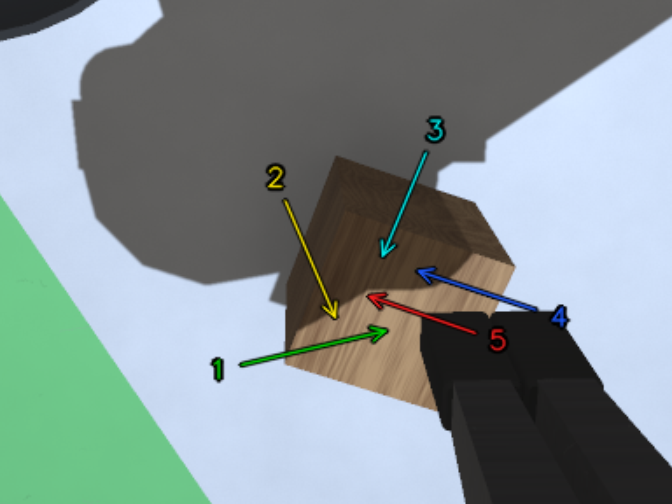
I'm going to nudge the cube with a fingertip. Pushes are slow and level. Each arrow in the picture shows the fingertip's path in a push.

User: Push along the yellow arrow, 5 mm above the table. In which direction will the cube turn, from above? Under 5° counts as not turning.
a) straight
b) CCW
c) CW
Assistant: b

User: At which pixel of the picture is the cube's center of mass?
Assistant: (387, 276)

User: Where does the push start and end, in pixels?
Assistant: From (285, 200) to (335, 316)
